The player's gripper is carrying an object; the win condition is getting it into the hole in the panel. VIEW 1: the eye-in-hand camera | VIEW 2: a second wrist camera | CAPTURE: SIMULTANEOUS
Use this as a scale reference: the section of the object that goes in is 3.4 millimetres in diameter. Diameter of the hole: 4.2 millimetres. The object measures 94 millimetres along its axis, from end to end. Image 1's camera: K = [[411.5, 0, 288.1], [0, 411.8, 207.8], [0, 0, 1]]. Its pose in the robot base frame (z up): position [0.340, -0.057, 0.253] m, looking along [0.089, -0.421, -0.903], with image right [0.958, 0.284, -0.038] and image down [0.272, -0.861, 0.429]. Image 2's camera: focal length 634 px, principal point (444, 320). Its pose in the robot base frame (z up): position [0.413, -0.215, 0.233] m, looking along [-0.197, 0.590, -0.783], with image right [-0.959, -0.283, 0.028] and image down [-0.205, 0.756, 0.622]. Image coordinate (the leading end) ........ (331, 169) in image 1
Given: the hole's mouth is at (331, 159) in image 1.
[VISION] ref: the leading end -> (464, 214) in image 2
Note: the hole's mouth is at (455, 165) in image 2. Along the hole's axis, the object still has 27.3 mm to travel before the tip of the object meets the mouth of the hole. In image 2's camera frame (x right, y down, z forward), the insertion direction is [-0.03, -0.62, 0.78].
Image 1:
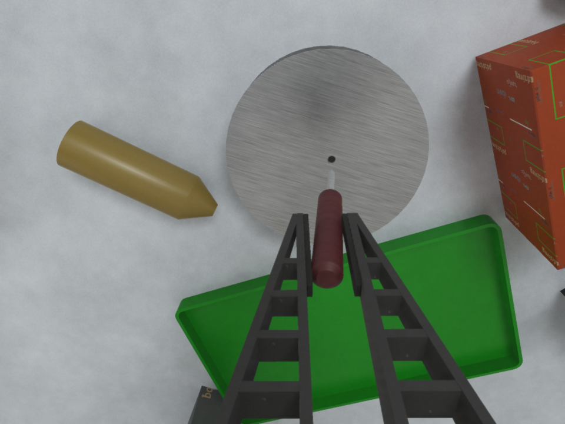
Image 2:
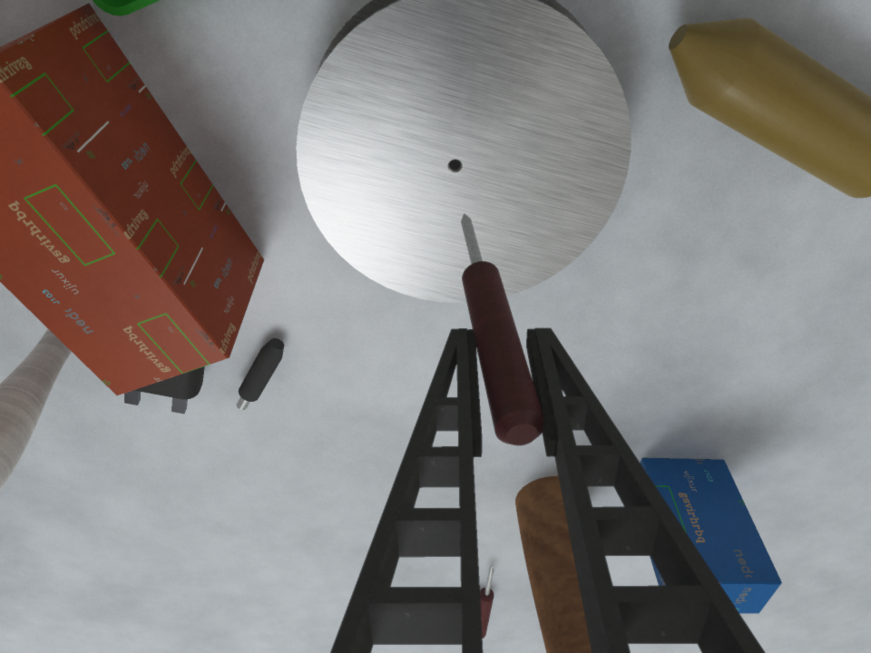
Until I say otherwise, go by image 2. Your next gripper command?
Swing the object's tail end 4° left, pivoting on its leading end. Shift the object 1 mm left and 4 mm toward the camera. Then guide it straight in.
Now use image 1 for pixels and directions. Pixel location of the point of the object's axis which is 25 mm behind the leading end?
(330, 189)
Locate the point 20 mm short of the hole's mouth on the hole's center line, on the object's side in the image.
(333, 171)
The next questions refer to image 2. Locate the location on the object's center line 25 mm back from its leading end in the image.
(475, 255)
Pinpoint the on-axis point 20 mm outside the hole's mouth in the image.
(457, 192)
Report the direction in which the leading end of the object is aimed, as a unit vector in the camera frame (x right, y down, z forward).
[-0.10, -0.61, 0.79]
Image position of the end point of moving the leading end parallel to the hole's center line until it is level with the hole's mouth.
(460, 176)
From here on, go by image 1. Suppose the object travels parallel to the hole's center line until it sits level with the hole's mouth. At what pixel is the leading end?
(328, 153)
